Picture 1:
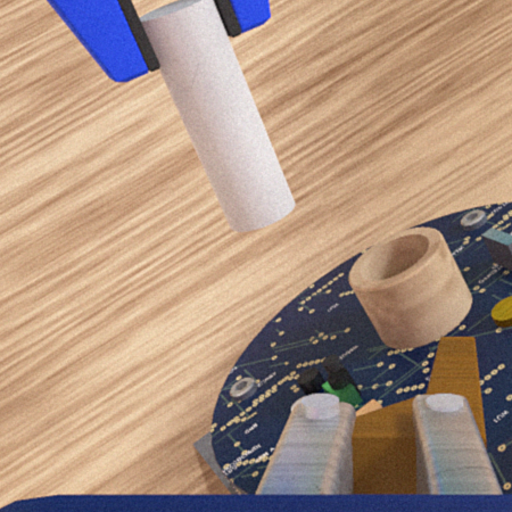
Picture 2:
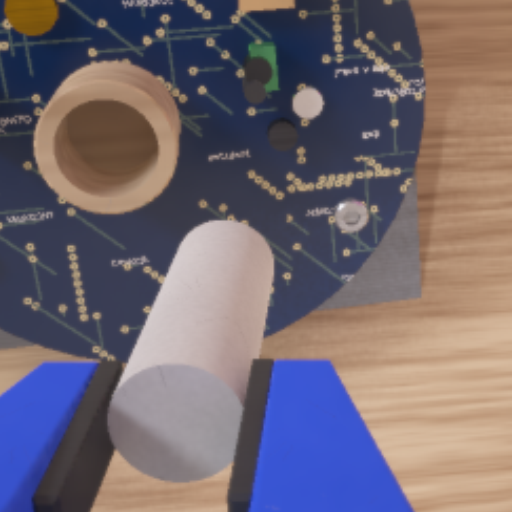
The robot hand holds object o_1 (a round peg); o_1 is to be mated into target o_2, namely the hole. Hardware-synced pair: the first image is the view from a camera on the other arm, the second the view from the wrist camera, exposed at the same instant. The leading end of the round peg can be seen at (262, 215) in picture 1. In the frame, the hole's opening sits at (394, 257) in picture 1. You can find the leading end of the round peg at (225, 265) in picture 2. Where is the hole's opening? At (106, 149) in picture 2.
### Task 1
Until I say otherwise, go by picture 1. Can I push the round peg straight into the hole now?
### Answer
Not yet. Tilt the round peg's tail end 8° left, pivoting on its tip. Shift the round peg 18.5 mm right and 9.2 mm toward the camera. Then push it straight in.
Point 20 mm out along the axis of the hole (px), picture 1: (348, 170)
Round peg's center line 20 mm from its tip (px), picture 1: (221, 118)
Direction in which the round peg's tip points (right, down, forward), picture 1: [0.29, 0.80, 0.53]
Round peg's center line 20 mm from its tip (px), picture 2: (205, 330)
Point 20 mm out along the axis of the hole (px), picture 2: (92, 191)
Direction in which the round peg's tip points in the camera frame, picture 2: [-0.02, -0.35, 0.94]
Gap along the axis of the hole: 17.4 mm
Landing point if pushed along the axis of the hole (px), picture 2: (222, 222)
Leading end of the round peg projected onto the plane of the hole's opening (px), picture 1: (305, 285)
